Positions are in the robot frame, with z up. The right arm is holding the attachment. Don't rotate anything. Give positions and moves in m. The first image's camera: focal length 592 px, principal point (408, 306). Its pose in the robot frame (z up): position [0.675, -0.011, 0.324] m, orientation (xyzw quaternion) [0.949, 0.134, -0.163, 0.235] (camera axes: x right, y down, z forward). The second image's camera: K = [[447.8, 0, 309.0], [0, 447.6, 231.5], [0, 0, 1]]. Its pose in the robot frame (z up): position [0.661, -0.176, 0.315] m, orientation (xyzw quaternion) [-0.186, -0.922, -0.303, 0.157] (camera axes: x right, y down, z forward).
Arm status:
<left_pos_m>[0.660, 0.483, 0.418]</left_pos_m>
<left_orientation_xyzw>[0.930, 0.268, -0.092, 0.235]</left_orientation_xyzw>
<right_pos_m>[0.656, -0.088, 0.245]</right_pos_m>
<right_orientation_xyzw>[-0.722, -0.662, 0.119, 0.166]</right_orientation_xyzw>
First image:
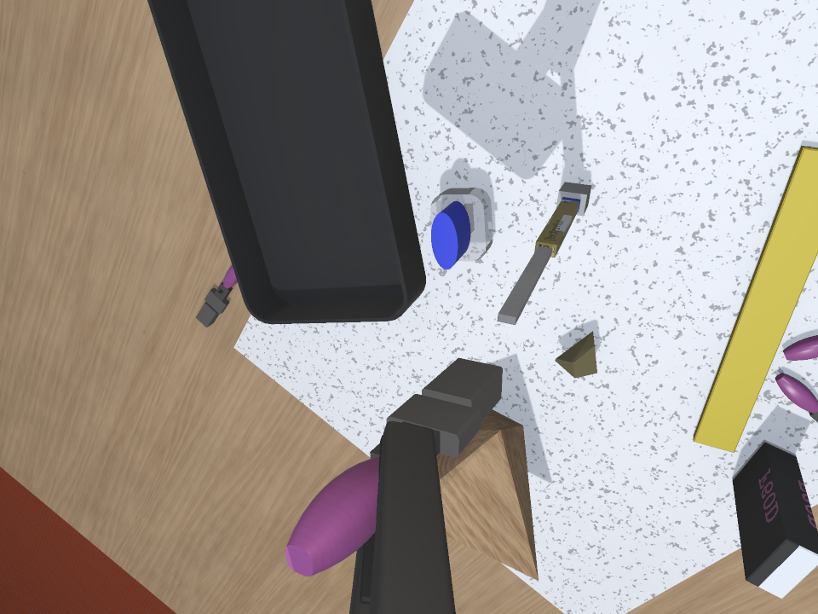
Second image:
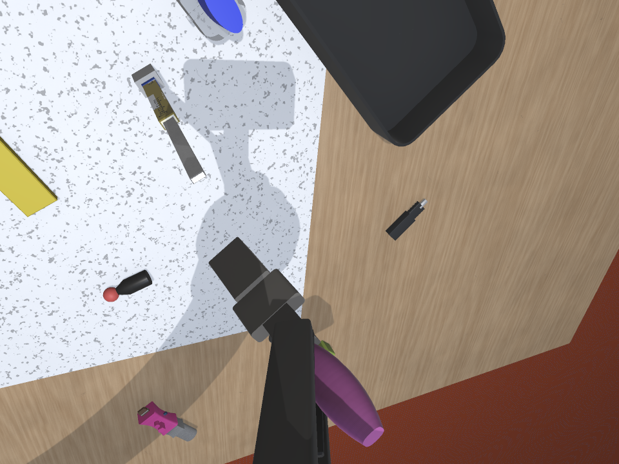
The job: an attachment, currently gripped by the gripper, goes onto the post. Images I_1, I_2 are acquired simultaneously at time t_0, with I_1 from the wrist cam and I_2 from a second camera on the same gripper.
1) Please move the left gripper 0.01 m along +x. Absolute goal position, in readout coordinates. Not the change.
[0.670, 0.483, 0.418]
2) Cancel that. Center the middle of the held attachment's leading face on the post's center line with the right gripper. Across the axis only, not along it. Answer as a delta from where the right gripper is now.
[-0.002, -0.006, 0.000]
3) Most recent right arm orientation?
[-0.722, -0.662, 0.119, 0.166]
